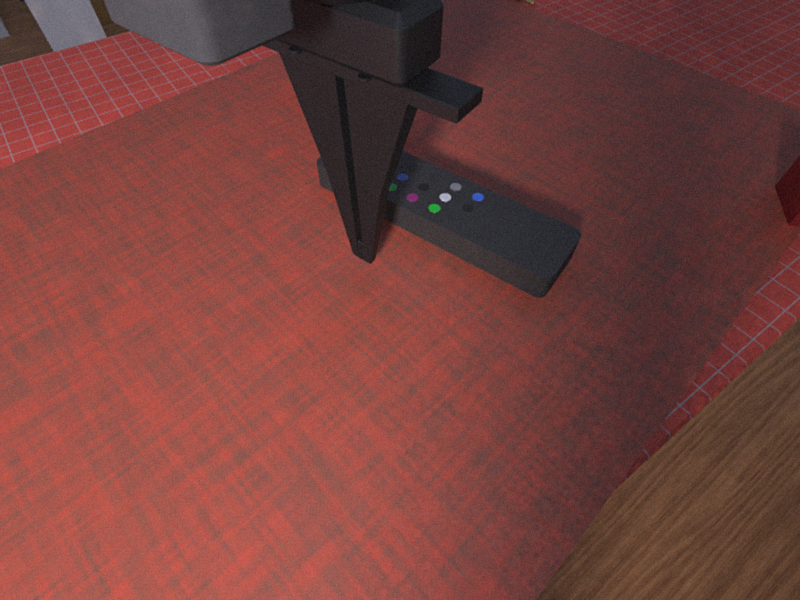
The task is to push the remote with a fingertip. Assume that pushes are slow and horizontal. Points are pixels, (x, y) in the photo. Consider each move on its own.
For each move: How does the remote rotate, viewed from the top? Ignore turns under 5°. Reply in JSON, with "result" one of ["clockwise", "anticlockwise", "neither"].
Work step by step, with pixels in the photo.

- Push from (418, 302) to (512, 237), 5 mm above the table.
Center of mass: (438, 205)
Looking along the push, its line passes 46 mm right of the center of mass.
Pushing on the right turns it counterclockwise.
Answer: {"result": "anticlockwise"}

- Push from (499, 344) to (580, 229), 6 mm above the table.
Center of mass: (438, 205)
Looking along the push, its line passes 80 mm right of the center of mass.
Pushing on the right turns it counterclockwise.
Answer: {"result": "anticlockwise"}
